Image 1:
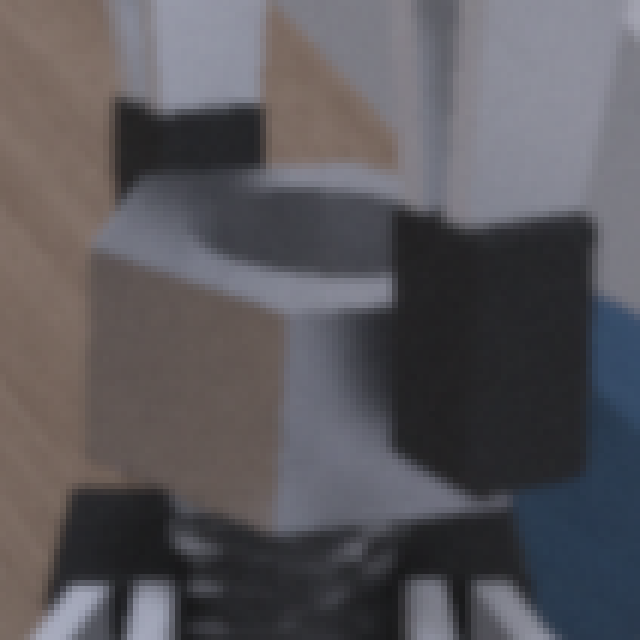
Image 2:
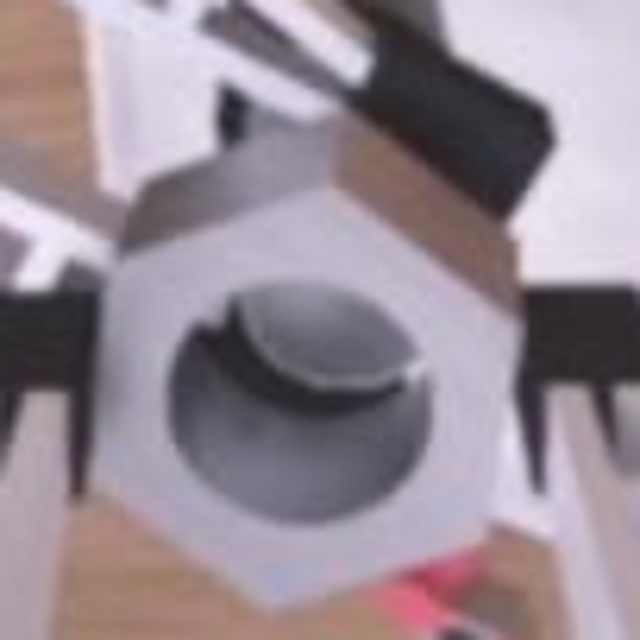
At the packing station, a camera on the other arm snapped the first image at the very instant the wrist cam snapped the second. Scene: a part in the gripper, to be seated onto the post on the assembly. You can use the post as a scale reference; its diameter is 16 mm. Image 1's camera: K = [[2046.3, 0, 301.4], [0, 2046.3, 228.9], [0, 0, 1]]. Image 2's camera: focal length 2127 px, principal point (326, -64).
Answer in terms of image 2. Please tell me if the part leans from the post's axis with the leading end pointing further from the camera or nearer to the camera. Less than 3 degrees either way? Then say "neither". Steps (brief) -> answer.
If it were straight, the part would be seen about 25° from end-on
It's seen about 26° from end-on
Its tail end leans 26 - 25 = 1° further from the camera, so its leading end points nearer to the camera
=> neither
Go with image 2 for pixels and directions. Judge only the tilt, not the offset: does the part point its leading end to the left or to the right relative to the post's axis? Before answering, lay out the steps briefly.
Leading end at (316, 307)
10 mm back along its center line: (304, 377)
If it were straight, that would be at (318, 374)
The difference has a component of 14.1 px to the left
At about 15.7 px/mm, that's 14.1 / 15.7 = 0.9 mm
Its tail end leans asin(0.9 / 10) = 5° that way, so its leading end points to the right
=> Right
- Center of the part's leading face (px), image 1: (310, 434)
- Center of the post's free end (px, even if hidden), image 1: (291, 465)
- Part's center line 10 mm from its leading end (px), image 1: (320, 285)
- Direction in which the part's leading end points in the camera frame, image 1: [-0.06, 0.95, 0.32]
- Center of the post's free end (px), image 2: (349, 288)
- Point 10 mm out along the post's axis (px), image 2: (353, 353)
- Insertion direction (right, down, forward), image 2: [-0.01, -0.26, 0.97]
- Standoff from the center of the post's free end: 2.9 mm
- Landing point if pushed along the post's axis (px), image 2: (316, 289)
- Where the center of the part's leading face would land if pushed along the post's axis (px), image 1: (310, 477)
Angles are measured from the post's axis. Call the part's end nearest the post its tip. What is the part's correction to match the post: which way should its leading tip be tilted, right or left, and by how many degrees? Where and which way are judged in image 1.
Right, 4 degrees
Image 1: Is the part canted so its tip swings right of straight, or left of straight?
Left
